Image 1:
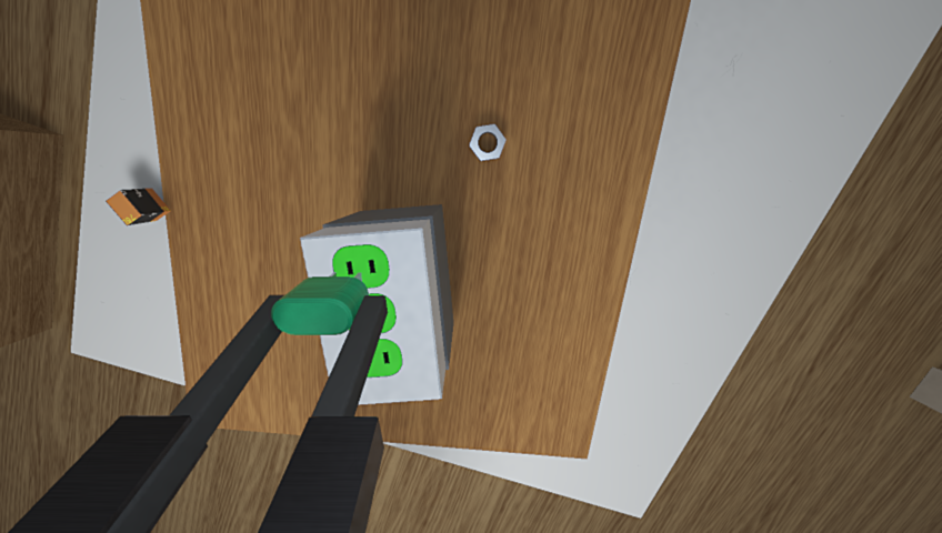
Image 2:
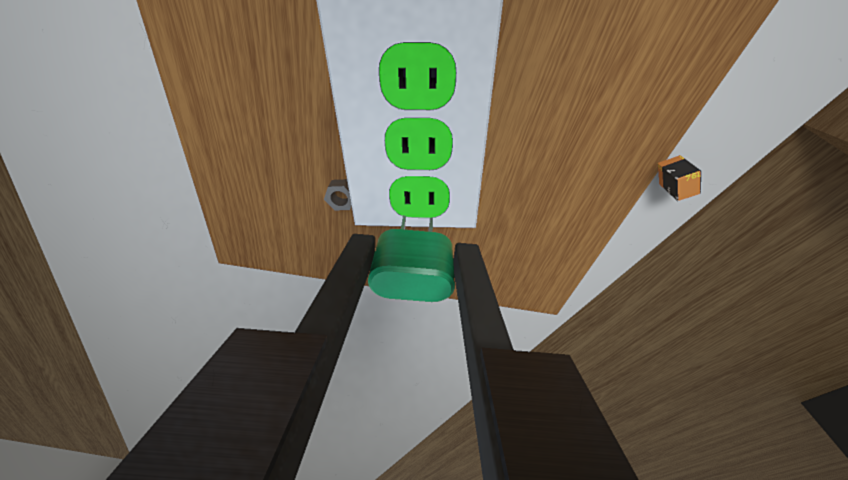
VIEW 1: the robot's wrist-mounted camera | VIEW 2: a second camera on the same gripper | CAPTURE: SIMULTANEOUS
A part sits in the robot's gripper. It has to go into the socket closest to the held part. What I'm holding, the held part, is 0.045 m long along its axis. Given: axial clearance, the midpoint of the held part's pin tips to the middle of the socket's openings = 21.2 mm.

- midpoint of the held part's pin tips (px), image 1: (348, 277)
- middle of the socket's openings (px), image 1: (360, 267)
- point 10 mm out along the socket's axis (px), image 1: (355, 272)
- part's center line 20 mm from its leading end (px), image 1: (333, 293)
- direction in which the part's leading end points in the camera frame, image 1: [0.00, -0.32, 0.95]
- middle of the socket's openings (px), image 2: (419, 198)
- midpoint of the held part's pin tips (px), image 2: (417, 221)
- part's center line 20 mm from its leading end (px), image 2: (415, 246)
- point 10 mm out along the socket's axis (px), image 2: (418, 208)
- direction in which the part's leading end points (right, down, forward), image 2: [0.04, -0.57, 0.82]
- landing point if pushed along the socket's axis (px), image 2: (419, 198)
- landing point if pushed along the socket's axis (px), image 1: (360, 267)
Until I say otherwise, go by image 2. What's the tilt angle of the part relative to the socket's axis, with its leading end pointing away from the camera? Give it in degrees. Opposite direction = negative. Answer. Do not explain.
3.9
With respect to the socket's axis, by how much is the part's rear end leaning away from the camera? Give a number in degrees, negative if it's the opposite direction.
-3.9
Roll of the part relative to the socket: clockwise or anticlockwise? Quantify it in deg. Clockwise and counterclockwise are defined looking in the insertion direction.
4.8° clockwise
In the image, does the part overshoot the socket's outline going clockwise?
Yes.
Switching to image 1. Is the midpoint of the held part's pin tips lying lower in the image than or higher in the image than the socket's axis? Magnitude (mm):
0.1 mm higher
